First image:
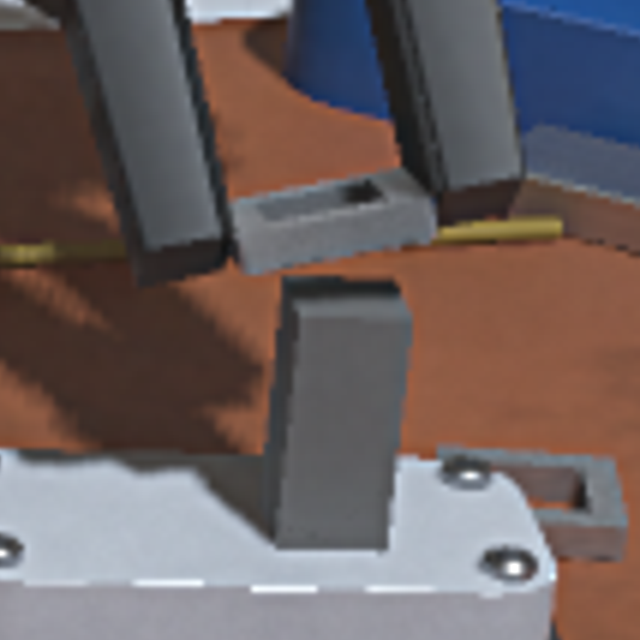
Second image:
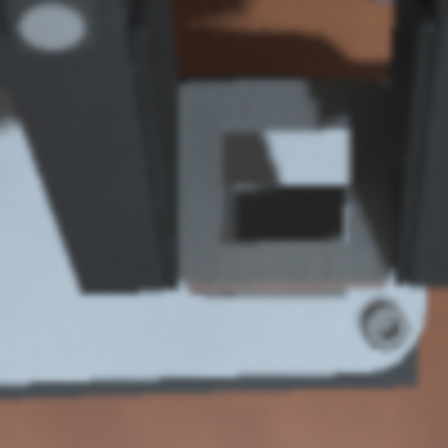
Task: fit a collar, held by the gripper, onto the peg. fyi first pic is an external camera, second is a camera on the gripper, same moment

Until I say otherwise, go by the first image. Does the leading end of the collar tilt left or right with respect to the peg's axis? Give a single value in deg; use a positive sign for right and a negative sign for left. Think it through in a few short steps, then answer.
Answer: Leading end at [327, 241]
10 mm back along its center line: [311, 149]
If it were straight, that would be at [336, 152]
The difference has a component of 25.9 px left
At about 9.78 px/mm, that's 25.9 / 9.78 = 2.6 mm
Its tail end leans asin(2.6 / 10) = 15° that way, so its leading end points right
Answer: 15
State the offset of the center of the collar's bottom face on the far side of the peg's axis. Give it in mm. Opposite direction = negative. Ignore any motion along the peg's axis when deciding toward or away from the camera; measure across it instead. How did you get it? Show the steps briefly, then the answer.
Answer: The first image: leading end at [327, 241], peg at [347, 297]
The second image: leading end at [284, 191], peg at [292, 240]
Let g be the gap along the axis, d the offset away from the first image's camera, and s the offset to the right in the first image
s ≈ -2.7 mm
In the first image it looks 5.6 mm out along the axis: 0.93 g + 0.36 d = 5.6
In the second image it looks -4.9 mm across the axis (down is positive): -0.95 d + 0.31 s = -4.9
Solving: g = 4.4 mm, d = 4.3 mm
Answer: 4.3
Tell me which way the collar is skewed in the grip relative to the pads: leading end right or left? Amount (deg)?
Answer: Hard to tell from this view: probably between 15 deg left and 18 deg right. I'd look again from closer, or from another side.
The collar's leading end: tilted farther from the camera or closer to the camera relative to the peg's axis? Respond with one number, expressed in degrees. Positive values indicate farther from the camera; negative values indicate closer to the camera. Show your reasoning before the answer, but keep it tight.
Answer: If it were straight, the collar would be seen about 69° from end-on
It's seen about 79° from end-on
Its tail end leans 79 - 69 = 10° farther from the camera, so its leading end points closer to the camera
Answer: -10
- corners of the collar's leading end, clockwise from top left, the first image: [218, 244], [408, 206], [440, 239], [243, 278]
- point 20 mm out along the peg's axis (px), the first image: [367, 116]
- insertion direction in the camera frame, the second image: [-0.26, -0.19, 0.95]
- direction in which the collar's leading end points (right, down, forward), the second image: [-0.02, 0.00, 1.00]
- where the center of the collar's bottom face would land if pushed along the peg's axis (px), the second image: [275, 193]
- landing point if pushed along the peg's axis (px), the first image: [323, 279]
